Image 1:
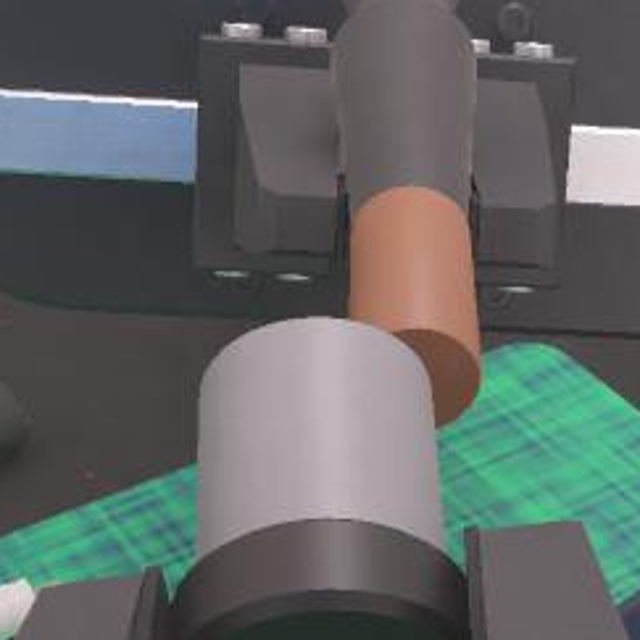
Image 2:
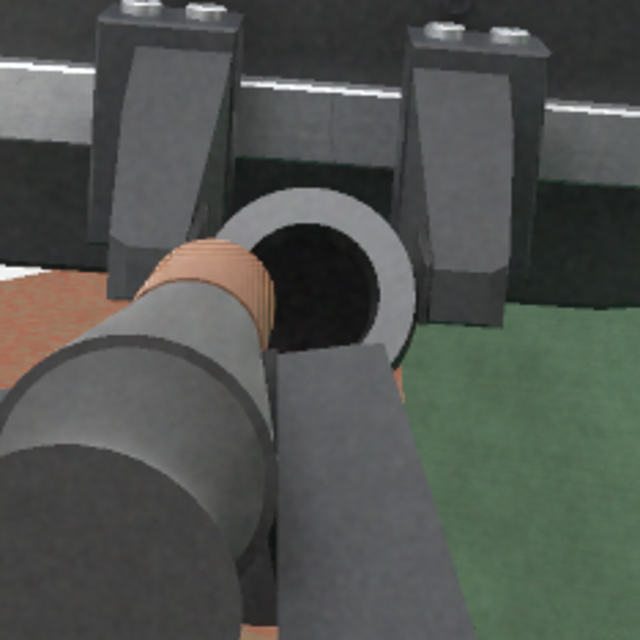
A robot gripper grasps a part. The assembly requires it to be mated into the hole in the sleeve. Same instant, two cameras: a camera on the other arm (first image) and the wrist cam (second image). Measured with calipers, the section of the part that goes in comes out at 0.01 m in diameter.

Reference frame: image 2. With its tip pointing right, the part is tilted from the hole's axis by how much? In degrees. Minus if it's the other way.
2

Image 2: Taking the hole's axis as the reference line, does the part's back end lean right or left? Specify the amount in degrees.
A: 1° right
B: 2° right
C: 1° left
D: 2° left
D

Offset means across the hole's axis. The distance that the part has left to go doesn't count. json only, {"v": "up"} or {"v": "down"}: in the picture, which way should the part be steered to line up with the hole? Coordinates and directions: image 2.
{"v": "up"}

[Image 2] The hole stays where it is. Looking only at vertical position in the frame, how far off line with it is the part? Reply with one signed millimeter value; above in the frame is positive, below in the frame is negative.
-0.6 mm

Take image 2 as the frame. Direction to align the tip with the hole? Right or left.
right

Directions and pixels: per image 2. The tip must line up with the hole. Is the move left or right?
right

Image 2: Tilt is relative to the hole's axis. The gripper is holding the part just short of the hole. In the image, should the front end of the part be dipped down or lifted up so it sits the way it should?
down

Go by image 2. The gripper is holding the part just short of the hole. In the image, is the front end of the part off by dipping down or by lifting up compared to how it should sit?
up
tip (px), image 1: [415, 381]
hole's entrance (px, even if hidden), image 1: [316, 398]
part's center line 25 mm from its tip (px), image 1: [409, 209]
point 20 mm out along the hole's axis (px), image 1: [310, 215]
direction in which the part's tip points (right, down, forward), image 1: [0.05, 0.61, -0.79]
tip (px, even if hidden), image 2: [211, 301]
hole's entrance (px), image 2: [307, 294]
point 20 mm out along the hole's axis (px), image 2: [308, 283]
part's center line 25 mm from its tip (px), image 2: [182, 365]
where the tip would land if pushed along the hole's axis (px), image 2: [212, 302]
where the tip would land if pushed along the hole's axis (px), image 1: [417, 396]

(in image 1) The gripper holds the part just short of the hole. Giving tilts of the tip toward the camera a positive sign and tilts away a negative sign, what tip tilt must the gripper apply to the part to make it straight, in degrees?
-11°

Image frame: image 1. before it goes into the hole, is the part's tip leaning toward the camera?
yes

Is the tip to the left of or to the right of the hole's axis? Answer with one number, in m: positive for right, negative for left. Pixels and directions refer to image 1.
0.0074

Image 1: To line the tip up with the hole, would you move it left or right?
left
